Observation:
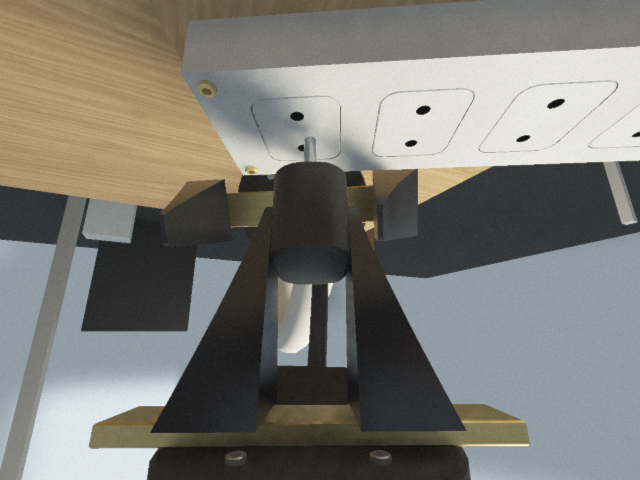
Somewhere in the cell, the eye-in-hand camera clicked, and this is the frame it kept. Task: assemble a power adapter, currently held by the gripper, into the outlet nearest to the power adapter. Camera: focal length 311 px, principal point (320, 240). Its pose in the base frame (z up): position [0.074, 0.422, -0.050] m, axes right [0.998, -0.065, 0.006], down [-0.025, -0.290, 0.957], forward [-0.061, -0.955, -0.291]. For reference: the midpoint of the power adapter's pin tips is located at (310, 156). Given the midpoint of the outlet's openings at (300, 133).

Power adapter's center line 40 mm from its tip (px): (311, 249)
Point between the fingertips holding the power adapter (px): (311, 212)
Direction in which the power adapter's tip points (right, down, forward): [-0.01, -0.91, 0.41]
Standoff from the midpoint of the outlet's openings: 4.1 mm
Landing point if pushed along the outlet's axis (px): (310, 147)
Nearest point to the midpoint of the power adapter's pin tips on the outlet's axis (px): (300, 142)
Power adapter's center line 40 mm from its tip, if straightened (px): (310, 254)
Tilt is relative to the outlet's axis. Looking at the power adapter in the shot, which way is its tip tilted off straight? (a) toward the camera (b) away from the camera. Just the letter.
b
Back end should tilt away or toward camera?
away
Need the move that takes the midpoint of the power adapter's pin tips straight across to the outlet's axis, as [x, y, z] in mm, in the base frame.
[-3.0, 9.4, 0.0]
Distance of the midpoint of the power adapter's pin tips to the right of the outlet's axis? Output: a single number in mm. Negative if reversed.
4.0
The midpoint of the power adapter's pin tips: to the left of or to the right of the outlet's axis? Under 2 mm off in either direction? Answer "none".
Right
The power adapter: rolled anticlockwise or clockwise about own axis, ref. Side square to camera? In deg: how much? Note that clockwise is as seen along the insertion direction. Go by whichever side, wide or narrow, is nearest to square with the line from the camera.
Anticlockwise, 1°
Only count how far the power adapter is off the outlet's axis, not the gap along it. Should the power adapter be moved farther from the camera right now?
No
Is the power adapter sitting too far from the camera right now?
Yes
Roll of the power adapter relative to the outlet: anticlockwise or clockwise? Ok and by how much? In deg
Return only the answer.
Clockwise, 4°
